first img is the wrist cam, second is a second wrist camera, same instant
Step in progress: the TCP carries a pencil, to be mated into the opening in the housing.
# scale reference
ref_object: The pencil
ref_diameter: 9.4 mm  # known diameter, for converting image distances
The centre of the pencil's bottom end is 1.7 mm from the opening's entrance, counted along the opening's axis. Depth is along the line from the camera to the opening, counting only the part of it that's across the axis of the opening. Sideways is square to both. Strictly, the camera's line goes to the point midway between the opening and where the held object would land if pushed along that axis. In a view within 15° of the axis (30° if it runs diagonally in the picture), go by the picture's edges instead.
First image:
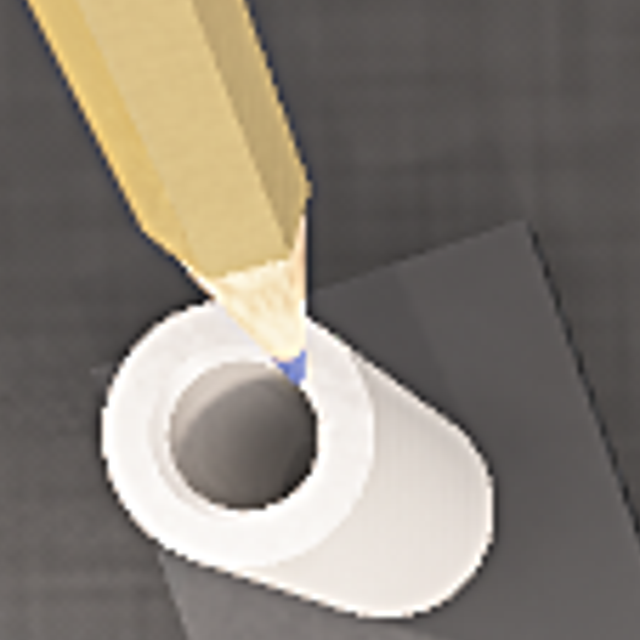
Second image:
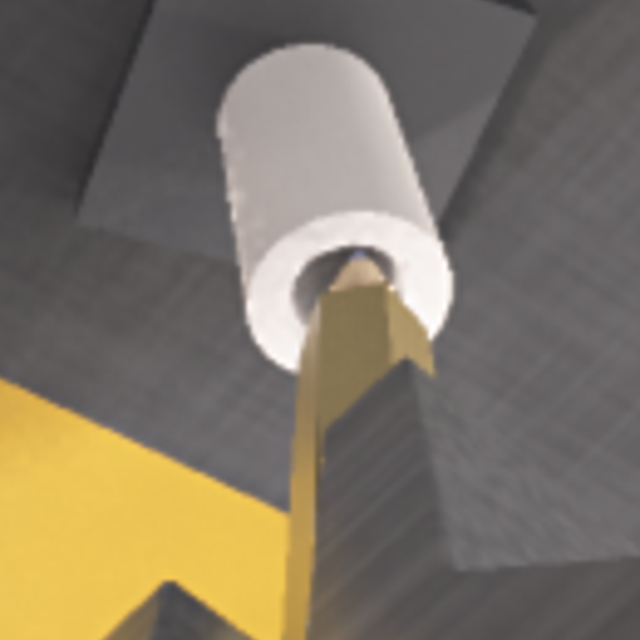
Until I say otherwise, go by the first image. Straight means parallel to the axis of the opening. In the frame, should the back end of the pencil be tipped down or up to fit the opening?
down
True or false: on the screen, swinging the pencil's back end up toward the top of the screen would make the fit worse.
True
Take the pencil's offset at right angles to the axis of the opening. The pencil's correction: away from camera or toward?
Away from the camera.
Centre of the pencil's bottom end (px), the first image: [298, 377]
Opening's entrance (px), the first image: [239, 433]
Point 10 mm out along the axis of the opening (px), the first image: [177, 401]
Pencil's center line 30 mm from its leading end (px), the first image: [176, 88]
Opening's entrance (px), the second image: [350, 298]
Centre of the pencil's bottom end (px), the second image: [359, 255]
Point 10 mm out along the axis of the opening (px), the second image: [368, 370]
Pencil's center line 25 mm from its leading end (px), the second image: [365, 371]
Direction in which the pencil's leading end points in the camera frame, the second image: [-0.07, -0.25, 0.97]
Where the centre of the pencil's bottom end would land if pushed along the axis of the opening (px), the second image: [356, 244]
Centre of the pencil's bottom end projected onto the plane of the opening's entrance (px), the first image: [307, 383]
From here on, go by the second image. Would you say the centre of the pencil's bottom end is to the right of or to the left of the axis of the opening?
Right
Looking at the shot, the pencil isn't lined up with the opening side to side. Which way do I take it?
Left
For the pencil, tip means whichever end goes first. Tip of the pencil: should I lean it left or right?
Left.
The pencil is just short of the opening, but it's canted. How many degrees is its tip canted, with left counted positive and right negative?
-4°
